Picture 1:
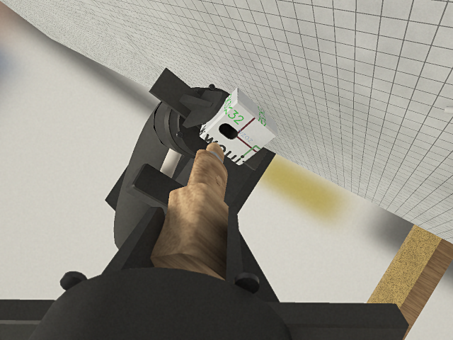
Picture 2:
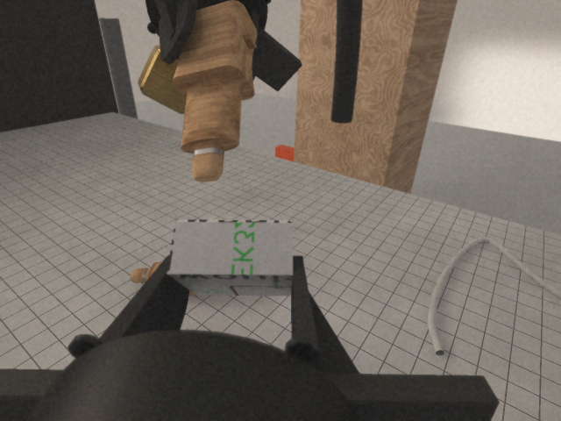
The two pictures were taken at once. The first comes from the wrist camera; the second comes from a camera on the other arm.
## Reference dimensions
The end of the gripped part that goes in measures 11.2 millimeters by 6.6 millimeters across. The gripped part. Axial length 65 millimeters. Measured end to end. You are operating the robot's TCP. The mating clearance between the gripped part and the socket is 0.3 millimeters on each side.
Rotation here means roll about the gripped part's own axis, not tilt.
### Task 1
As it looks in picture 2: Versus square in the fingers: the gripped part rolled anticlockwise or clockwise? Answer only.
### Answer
clockwise
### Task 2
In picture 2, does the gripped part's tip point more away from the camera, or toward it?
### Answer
toward
